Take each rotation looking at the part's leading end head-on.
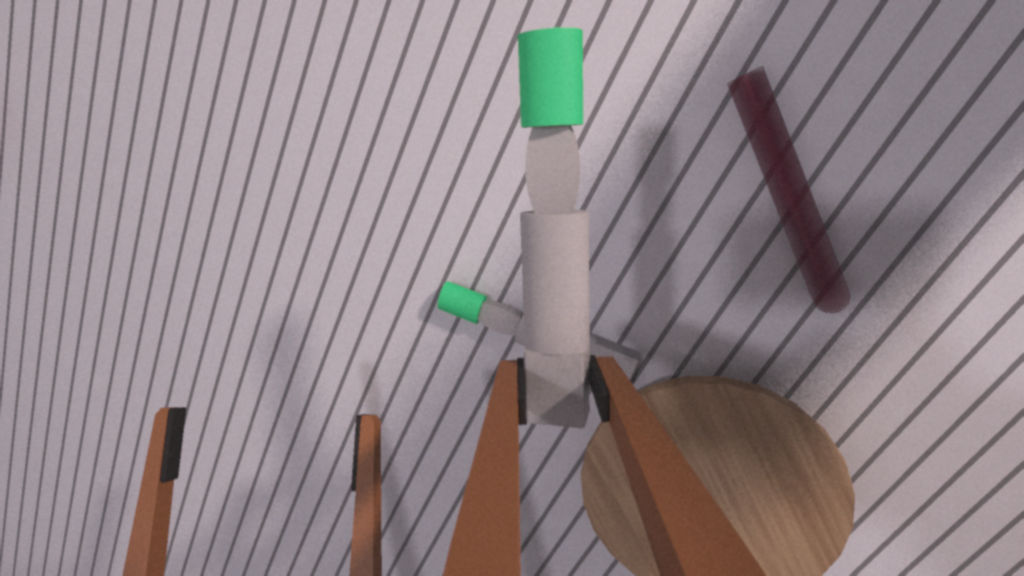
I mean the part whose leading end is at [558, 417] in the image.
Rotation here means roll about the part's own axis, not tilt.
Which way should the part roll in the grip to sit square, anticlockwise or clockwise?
clockwise
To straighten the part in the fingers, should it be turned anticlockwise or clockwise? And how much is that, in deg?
clockwise, 16°
